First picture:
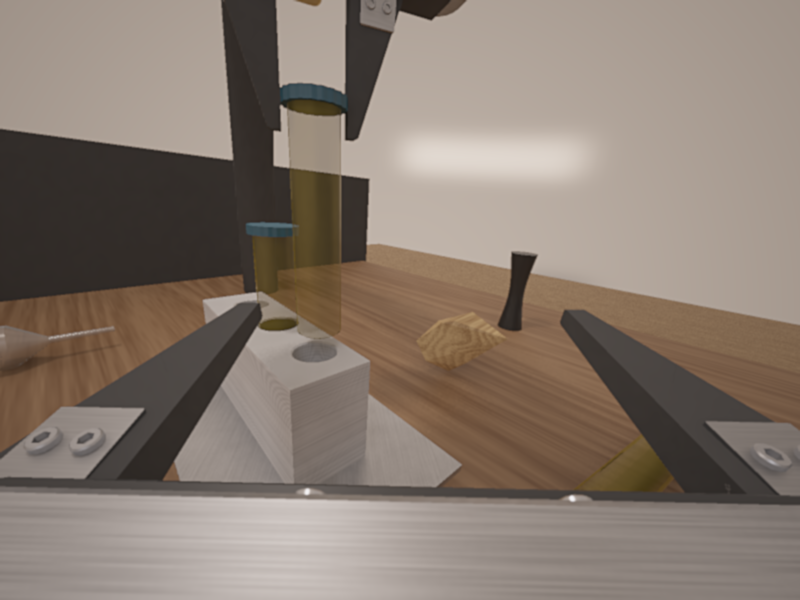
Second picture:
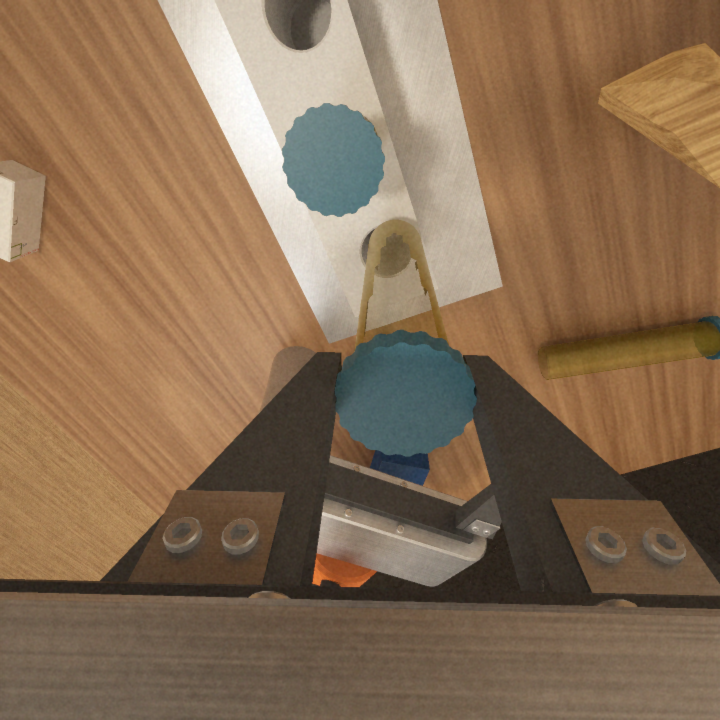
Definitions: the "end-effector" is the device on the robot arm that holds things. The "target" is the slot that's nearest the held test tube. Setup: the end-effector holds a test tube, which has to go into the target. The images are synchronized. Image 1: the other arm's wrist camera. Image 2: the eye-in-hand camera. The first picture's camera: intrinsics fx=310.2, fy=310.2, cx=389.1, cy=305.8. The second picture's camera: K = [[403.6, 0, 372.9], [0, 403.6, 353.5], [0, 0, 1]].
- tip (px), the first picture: (319, 330)
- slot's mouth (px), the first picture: (314, 351)
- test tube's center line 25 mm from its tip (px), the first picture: (318, 292)
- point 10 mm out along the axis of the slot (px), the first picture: (314, 336)
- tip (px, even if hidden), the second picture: (395, 246)
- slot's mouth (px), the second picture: (386, 252)
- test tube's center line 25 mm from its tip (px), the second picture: (396, 262)
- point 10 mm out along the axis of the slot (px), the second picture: (387, 257)
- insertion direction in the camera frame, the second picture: [0.01, -0.52, 0.86]
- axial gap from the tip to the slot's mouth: 10.4 mm
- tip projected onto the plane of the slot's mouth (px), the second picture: (394, 240)
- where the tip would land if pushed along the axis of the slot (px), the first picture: (319, 346)
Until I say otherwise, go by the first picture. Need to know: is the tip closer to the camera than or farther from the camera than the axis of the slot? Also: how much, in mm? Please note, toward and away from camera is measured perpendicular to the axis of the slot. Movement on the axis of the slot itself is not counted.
6.7 mm farther
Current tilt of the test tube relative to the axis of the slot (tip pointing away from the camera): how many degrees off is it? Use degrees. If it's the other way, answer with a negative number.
0
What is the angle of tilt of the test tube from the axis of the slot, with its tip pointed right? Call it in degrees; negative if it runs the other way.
1
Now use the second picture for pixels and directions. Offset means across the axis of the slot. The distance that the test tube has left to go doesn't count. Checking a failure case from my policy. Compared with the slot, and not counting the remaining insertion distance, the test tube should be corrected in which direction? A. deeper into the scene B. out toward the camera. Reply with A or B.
A
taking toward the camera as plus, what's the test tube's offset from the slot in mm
+5.8 mm
